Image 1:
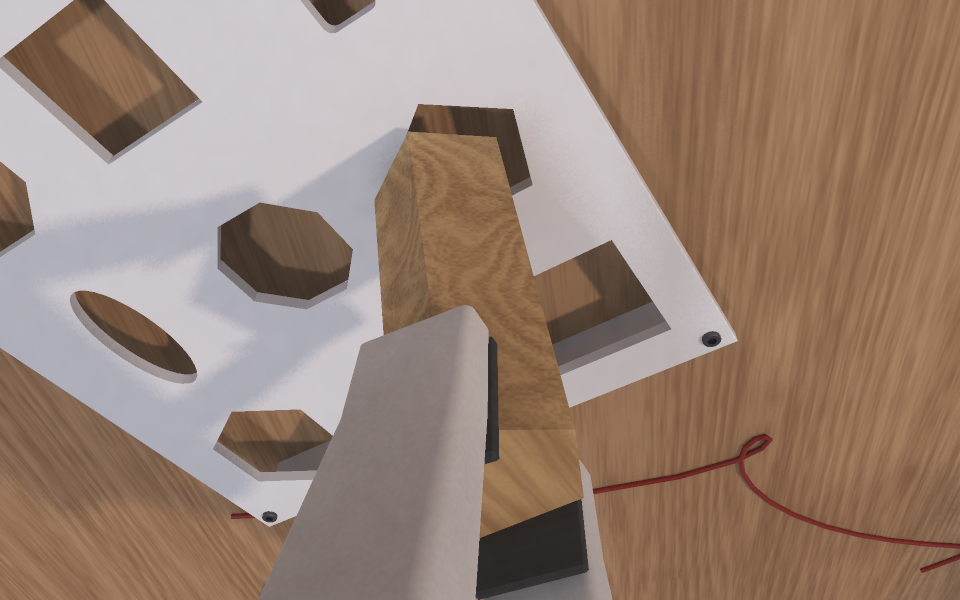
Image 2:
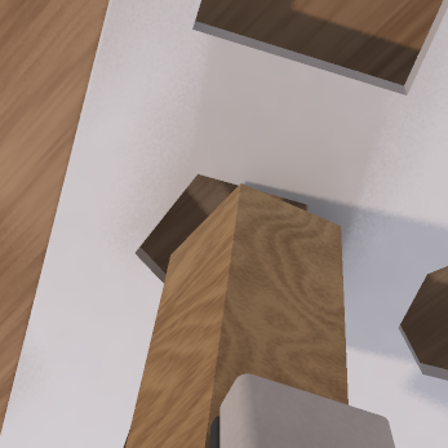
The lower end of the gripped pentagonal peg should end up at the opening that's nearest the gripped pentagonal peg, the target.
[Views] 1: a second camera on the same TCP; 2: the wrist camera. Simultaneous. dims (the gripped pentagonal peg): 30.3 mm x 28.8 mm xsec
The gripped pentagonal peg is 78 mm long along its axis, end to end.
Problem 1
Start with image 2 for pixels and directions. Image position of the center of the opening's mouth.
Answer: (229, 252)
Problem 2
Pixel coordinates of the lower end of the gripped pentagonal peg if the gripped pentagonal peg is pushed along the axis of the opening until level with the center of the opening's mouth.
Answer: (260, 255)
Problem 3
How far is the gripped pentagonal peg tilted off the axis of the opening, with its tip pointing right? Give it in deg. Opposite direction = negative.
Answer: 4
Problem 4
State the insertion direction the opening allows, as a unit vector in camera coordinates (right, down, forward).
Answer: [-0.01, -0.65, 0.76]
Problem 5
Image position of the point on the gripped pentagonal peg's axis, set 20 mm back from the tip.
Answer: (255, 325)
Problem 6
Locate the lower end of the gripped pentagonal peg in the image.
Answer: (260, 265)
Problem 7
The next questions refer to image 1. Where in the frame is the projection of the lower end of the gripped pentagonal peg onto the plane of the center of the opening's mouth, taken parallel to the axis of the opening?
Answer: (445, 176)
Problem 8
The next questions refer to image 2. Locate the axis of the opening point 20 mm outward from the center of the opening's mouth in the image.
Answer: (229, 322)
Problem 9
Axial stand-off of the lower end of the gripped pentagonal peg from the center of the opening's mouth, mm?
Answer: 3.1 mm
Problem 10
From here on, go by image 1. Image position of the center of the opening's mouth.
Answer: (462, 161)
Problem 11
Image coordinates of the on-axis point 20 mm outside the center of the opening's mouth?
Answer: (461, 217)
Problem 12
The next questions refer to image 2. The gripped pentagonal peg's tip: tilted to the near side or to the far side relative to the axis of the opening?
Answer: far side
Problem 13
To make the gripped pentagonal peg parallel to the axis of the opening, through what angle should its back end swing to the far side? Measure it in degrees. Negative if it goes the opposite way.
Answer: 6
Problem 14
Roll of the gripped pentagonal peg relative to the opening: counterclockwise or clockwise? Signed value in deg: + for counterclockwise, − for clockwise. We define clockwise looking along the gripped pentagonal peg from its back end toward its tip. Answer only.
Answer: -5
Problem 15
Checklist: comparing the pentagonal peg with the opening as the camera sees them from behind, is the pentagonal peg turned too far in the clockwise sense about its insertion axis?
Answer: Yes
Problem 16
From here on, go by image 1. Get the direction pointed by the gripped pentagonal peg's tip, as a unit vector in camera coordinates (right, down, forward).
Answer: [-0.14, -0.69, 0.71]
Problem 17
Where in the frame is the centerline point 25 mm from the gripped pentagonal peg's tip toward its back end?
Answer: (457, 258)
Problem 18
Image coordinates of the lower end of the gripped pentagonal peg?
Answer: (445, 184)
